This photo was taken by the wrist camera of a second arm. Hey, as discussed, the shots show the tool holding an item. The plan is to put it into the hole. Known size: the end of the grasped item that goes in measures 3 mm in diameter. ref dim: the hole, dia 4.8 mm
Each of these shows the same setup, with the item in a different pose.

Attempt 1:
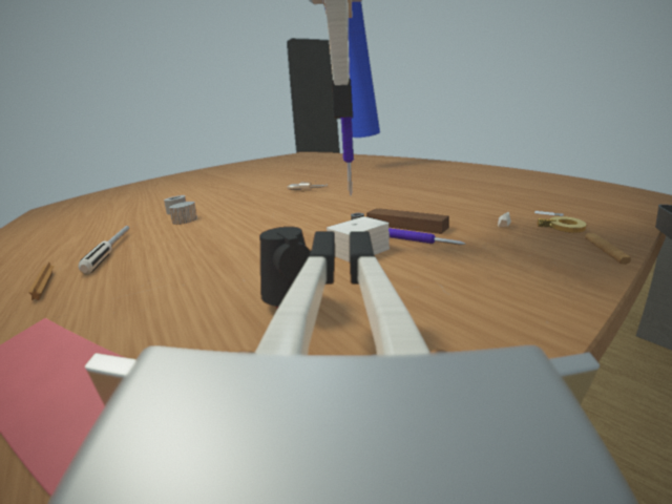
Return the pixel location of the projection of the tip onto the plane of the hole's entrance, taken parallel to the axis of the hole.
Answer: (352, 224)
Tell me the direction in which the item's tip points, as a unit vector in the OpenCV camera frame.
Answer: [0.06, 0.96, 0.29]

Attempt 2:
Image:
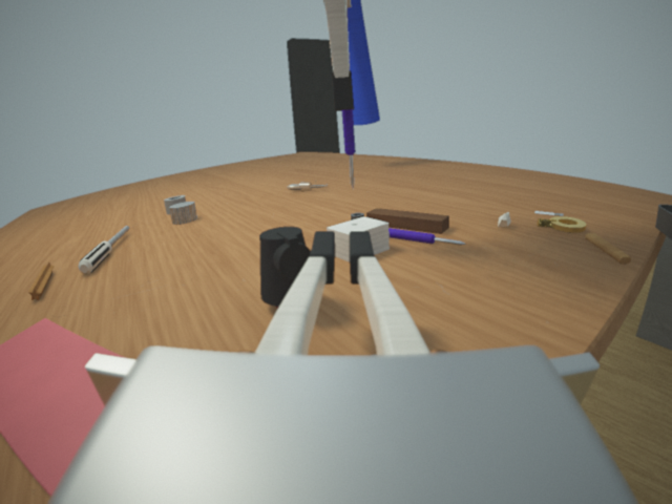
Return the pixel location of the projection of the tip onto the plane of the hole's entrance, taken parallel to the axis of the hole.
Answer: (355, 224)
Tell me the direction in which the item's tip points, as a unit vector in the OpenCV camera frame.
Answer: [0.07, 0.94, 0.33]

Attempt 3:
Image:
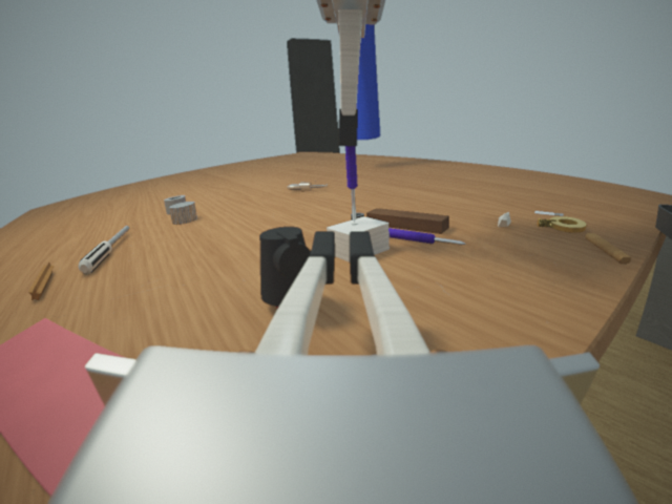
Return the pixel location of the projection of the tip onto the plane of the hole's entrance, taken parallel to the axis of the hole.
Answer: (354, 223)
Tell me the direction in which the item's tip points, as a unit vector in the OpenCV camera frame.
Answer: [0.06, 0.97, 0.23]
